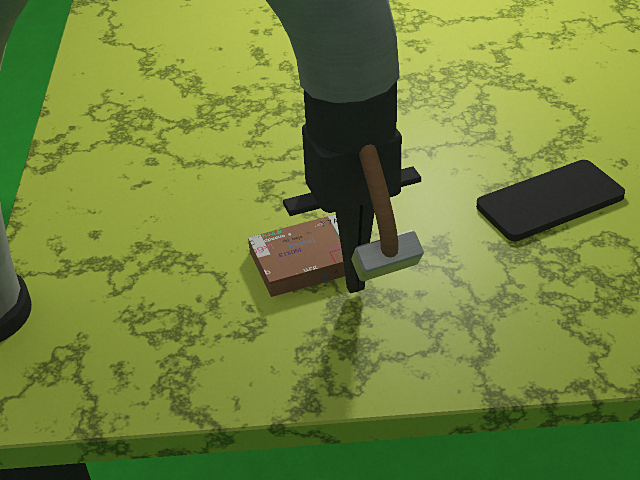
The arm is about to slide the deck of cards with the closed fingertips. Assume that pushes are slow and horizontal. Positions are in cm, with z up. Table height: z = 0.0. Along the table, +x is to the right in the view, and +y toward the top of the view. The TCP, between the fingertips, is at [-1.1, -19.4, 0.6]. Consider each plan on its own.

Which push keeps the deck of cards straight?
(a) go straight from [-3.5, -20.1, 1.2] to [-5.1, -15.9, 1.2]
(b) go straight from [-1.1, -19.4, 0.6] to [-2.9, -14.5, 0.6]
(a)

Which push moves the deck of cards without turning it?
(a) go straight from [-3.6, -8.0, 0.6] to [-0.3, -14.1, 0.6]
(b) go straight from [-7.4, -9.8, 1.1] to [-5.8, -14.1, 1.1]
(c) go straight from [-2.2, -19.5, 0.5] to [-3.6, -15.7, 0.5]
(b)

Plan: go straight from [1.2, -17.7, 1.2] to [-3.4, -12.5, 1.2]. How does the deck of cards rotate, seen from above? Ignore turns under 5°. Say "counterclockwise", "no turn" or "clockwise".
counterclockwise

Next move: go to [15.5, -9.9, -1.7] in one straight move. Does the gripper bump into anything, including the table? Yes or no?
Yes

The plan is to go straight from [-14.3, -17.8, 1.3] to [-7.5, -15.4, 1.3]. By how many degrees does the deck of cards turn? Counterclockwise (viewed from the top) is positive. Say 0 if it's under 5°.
0

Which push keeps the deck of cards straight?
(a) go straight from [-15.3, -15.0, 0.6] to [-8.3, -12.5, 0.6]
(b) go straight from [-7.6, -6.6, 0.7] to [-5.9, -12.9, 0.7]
(b)
